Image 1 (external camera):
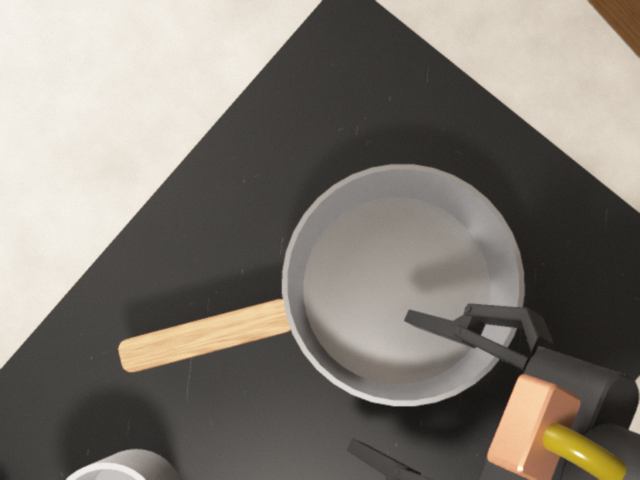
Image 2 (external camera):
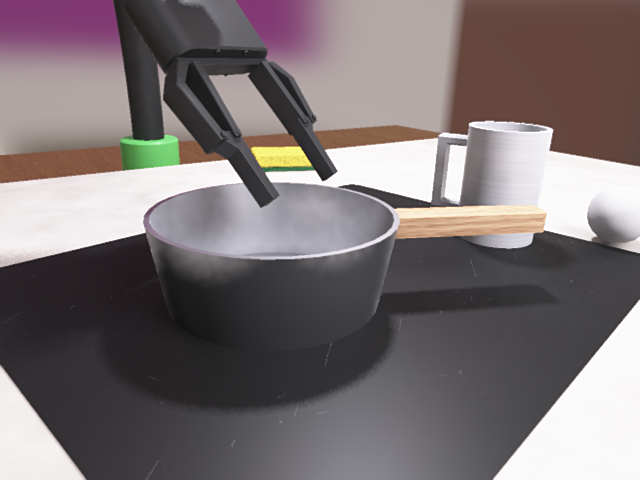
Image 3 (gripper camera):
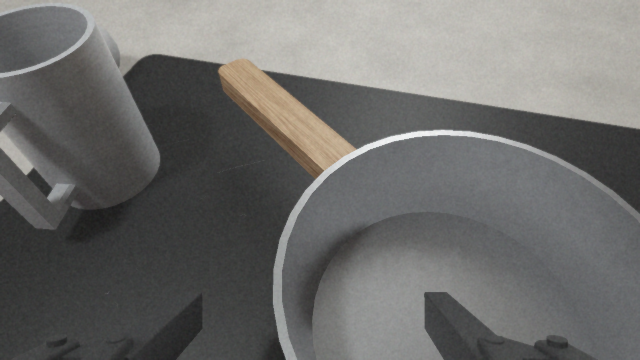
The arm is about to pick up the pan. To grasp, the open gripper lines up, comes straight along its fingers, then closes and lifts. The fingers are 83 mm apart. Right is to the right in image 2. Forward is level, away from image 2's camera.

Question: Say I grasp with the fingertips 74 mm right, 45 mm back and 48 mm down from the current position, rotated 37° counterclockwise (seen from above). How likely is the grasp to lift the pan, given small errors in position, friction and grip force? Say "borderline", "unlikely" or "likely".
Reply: unlikely
